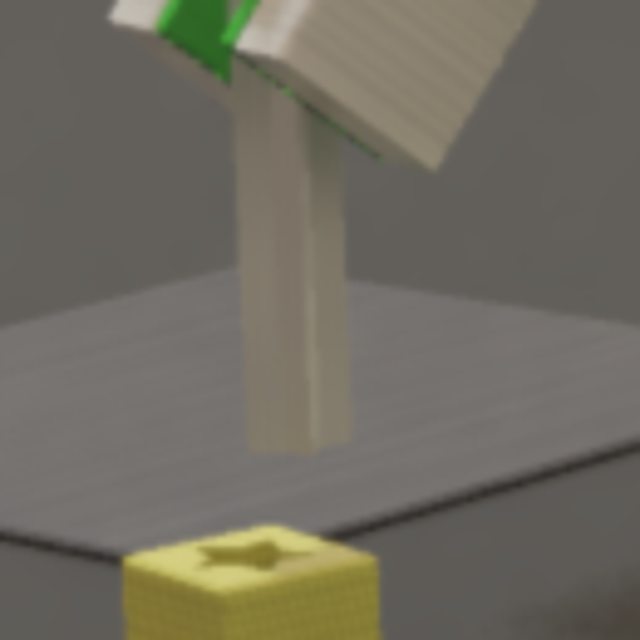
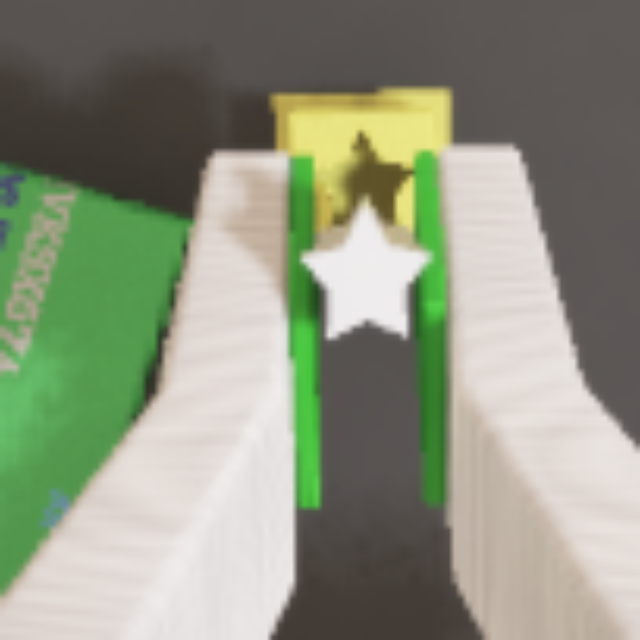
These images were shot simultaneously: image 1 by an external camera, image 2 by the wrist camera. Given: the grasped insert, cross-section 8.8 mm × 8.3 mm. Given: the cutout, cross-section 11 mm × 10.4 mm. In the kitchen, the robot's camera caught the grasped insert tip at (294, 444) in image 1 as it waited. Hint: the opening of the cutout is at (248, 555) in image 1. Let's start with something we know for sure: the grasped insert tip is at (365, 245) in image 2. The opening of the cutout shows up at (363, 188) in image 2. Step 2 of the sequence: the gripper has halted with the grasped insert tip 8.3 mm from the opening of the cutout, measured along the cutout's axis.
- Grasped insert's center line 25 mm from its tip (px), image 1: (281, 138)
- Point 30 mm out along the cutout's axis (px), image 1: (232, 188)
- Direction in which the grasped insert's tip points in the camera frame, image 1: [0.06, 0.97, 0.26]
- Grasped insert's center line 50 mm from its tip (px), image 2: (366, 276)
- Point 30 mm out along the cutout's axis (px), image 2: (363, 192)
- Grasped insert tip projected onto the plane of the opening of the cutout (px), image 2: (365, 241)
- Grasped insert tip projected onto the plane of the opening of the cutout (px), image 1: (299, 544)
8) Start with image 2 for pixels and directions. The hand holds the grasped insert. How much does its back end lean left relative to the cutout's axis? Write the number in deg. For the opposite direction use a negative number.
0
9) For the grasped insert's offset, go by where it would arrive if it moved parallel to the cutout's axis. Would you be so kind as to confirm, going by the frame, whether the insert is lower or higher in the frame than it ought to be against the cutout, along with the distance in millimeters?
Lower, 5.0 mm
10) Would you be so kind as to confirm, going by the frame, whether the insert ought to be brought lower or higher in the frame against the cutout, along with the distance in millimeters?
Higher, 5.0 mm
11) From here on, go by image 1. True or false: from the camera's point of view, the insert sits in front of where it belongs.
False
